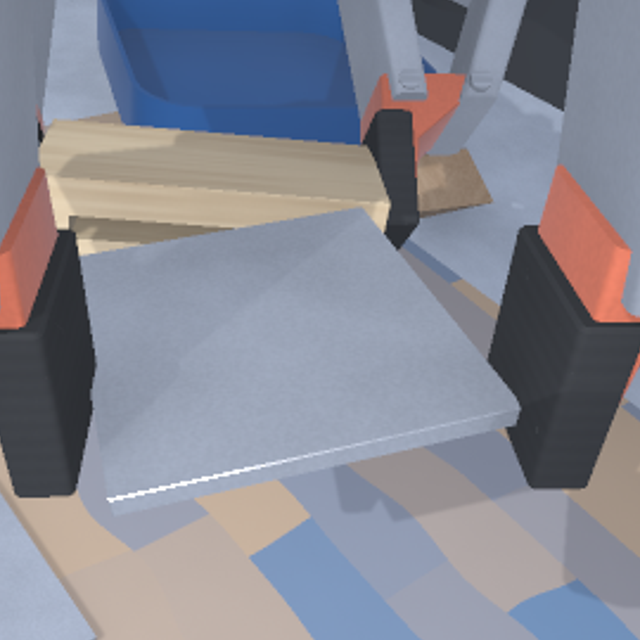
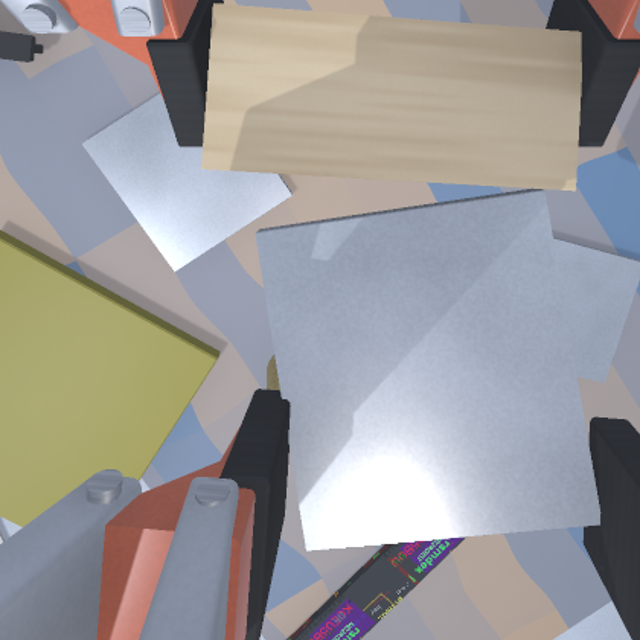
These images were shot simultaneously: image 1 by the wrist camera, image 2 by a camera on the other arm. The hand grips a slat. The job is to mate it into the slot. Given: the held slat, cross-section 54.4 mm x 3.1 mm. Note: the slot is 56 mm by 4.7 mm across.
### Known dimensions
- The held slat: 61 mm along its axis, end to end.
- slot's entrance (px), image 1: (217, 238)
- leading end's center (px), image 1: (220, 238)
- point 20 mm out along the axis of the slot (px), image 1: (216, 292)
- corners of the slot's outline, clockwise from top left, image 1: (68, 215), (363, 238), (359, 259), (69, 238)
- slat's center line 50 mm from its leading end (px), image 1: (300, 408)
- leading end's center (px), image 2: (396, 210)
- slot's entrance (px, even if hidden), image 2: (393, 174)
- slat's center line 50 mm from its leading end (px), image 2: (440, 474)
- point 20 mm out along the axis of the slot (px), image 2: (387, 277)
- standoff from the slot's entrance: 6.3 mm
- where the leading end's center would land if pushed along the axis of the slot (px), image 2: (398, 176)
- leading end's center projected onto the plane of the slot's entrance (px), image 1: (220, 223)
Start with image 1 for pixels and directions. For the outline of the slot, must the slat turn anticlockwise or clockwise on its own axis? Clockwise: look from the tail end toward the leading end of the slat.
clockwise
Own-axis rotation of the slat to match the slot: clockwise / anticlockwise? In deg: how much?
clockwise, 9°
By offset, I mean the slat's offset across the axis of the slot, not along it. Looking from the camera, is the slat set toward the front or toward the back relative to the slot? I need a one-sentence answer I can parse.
It is set toward the front.
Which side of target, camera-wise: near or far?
Near.
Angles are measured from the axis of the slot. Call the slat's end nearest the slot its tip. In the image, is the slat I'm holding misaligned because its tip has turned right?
No
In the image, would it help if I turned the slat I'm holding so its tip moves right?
Yes
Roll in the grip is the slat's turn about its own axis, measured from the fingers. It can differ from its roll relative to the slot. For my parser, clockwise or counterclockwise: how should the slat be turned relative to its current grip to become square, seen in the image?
clockwise
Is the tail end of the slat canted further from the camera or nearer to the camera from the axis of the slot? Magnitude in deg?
0°
